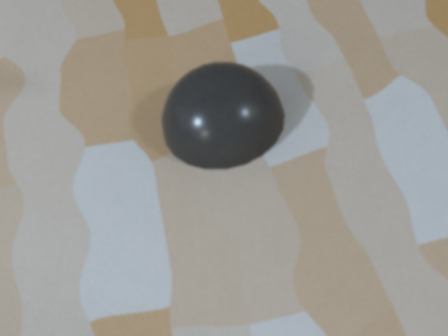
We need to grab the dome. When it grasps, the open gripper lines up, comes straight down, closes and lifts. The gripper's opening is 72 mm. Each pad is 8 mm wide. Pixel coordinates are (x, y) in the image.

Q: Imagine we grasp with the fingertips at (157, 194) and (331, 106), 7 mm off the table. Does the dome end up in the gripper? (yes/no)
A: no
